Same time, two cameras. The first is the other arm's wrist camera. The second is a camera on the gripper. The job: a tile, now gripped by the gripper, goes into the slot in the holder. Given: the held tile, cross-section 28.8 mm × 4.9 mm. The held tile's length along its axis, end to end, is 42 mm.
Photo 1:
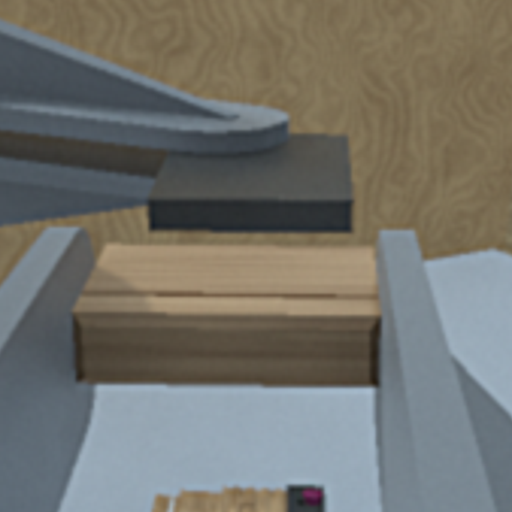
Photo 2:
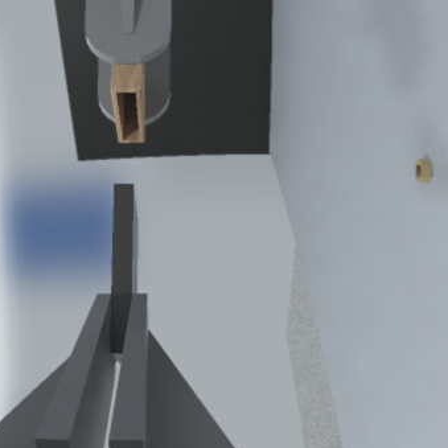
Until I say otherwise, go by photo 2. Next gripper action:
It's lined up and straight, so push it straight in.
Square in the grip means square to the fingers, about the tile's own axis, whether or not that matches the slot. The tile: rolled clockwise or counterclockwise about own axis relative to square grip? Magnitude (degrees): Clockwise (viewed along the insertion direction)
0.0 degrees
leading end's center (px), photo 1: (250, 216)
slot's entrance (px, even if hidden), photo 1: (239, 277)
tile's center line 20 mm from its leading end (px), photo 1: (256, 180)
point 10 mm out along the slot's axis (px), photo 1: (244, 252)
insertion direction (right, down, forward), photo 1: [-0.02, 0.31, -0.95]
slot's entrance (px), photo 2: (128, 118)
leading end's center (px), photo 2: (127, 203)
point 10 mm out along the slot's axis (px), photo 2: (128, 149)
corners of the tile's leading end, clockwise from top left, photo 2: (114, 183), (133, 183), (138, 220), (121, 220)
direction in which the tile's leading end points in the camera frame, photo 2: [0.01, -0.99, 0.16]
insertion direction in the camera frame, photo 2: [0.00, -0.99, 0.16]
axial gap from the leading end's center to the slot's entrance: 26.6 mm
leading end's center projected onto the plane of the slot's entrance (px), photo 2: (128, 118)
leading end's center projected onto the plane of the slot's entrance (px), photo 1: (238, 276)
